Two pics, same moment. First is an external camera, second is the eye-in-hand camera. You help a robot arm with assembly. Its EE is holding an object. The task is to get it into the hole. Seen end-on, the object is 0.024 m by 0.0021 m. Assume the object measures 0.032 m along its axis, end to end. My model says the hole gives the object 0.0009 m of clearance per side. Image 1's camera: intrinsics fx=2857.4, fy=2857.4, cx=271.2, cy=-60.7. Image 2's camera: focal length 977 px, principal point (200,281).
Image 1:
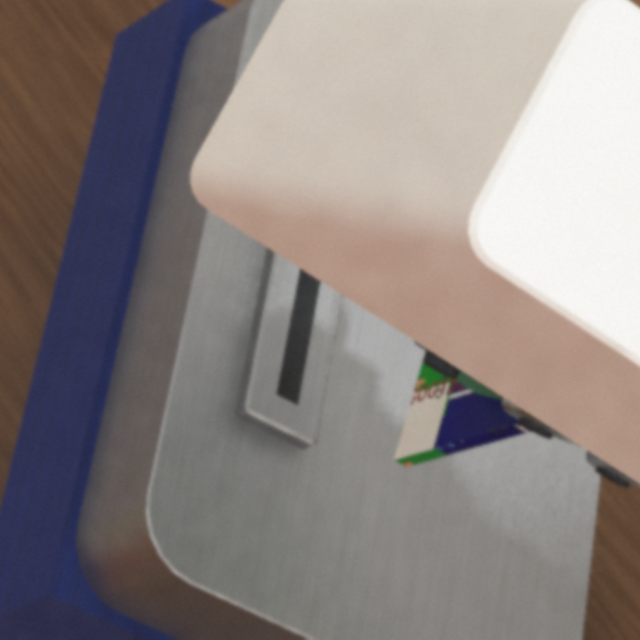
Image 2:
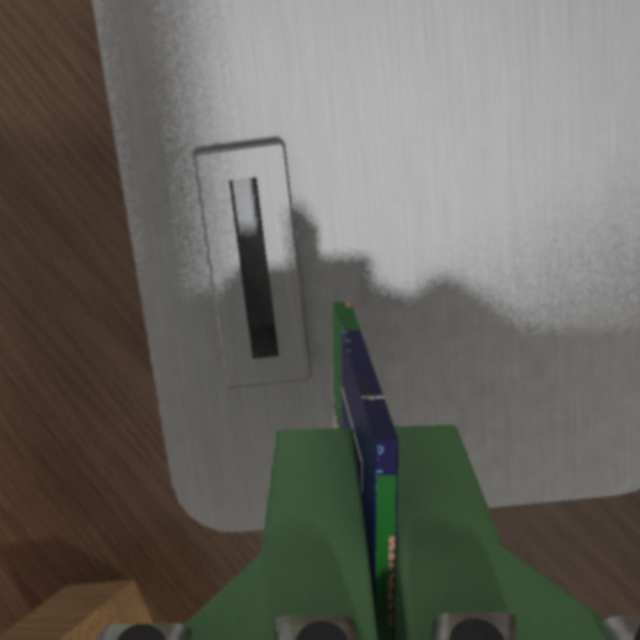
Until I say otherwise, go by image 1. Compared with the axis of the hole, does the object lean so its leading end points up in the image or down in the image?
up

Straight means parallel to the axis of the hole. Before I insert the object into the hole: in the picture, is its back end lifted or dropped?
Dropped

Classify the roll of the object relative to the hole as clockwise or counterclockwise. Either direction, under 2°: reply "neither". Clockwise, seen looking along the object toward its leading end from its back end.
clockwise

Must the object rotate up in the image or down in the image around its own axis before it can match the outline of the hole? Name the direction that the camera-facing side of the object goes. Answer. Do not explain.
down
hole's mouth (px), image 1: (302,317)
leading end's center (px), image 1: (422,383)
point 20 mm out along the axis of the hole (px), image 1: (393,272)
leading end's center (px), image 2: (342,391)
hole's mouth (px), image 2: (254,270)
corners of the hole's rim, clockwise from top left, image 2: (228,180), (256,176), (279,356), (252,359)
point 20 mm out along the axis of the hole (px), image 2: (255,319)
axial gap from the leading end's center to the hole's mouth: 17.2 mm
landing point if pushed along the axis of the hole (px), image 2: (331,341)
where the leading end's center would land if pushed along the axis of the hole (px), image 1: (342,419)

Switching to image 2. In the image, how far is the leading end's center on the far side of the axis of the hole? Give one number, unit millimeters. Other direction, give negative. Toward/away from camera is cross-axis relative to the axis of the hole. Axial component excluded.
11.6

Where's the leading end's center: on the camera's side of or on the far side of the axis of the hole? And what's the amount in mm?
11.6 mm to the far side
